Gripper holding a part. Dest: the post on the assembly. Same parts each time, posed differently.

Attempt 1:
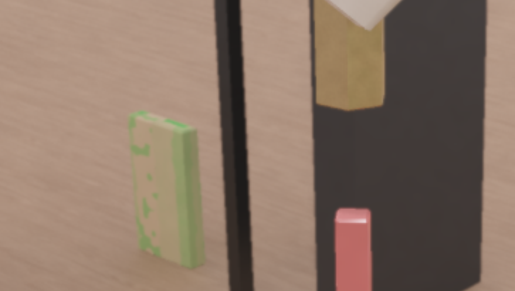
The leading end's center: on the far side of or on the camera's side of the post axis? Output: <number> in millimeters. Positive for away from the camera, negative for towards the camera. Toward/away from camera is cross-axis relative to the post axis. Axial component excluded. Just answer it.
0.0

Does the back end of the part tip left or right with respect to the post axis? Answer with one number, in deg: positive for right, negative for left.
0

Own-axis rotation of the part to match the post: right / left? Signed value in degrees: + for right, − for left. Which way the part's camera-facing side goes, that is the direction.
0

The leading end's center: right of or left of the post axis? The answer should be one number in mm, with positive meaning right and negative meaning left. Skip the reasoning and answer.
0.0

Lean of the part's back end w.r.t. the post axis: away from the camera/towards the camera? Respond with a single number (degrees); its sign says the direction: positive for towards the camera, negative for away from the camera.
0
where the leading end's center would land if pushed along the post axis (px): (352, 214)

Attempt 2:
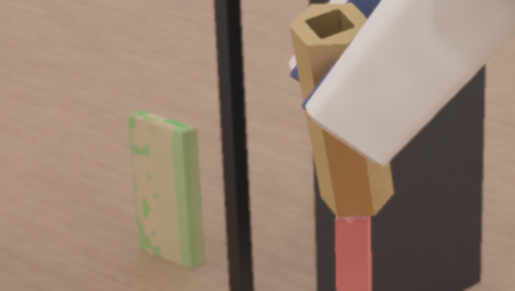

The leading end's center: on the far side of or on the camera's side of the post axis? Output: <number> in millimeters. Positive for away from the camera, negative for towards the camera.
-0.7

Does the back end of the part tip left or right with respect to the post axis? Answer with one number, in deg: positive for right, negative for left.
-6

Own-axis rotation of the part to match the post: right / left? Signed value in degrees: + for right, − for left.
-30

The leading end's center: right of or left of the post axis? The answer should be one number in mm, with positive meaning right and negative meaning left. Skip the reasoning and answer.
1.0

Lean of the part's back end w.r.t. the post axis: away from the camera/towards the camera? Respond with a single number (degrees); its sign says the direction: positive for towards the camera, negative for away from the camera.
21
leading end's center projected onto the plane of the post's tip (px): (357, 215)
